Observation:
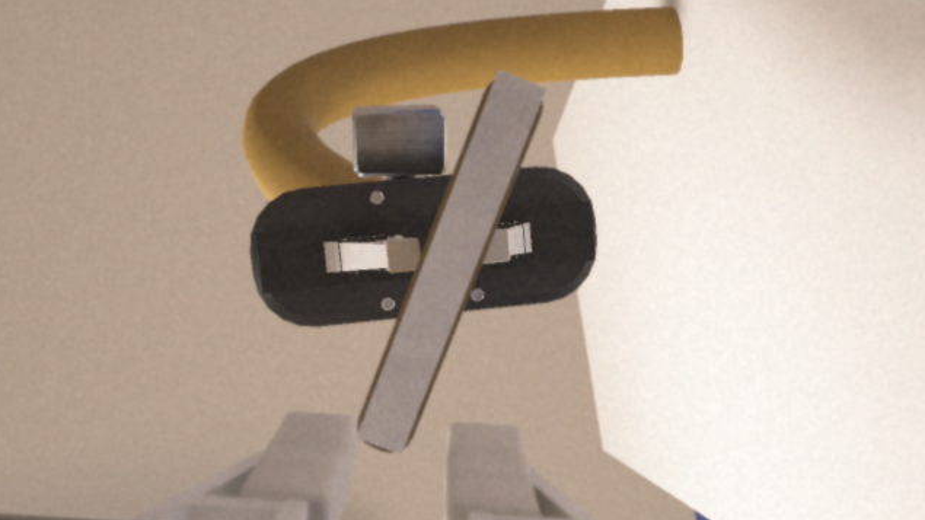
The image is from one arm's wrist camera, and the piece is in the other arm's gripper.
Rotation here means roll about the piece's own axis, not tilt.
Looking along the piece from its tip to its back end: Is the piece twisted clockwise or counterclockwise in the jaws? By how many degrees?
clockwise, 27°
